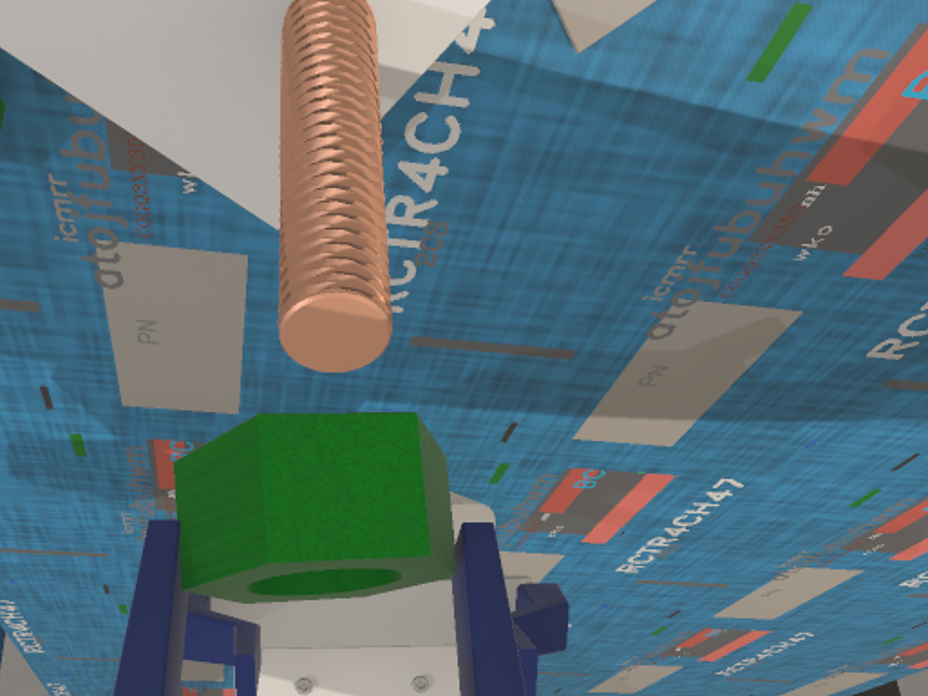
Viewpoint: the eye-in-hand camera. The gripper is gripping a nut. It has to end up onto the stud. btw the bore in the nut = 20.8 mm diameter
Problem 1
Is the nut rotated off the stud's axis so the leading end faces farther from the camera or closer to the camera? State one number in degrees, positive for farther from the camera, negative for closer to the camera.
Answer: -15

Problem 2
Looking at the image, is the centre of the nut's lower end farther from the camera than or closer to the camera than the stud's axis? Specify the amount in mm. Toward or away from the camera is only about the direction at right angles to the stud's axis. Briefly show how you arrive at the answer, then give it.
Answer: Leading end at (314, 457), stud at (335, 337)
Gap along the axis ≈ 35.3 mm
Pushed straight on, it lands at (312, 256)
Its miss has a component of 81.1 px closer to the camera
Scale that way ≈ 4.69 px/mm
Offset = 81.1 / 4.69 = 17.3 mm
Answer: closer, 17.3 mm

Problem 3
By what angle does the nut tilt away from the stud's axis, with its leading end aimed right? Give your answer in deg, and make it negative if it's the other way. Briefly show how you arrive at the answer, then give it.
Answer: Leading end at (314, 457)
10 mm back along its center line: (320, 530)
If it were straight, that would be at (314, 523)
The difference has a component of 5.2 px right
At about 7.67 px/mm, that's 5.2 / 7.67 = 0.7 mm
Its tail end leans asin(0.7 / 10) = 4° that way, so its leading end points left
Answer: -4

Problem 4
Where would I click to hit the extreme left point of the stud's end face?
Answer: (282, 338)

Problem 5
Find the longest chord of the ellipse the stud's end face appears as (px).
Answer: 106 px

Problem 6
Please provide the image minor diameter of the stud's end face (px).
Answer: 75 px

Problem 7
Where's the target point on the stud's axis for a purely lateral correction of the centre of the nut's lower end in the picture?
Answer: (339, 519)
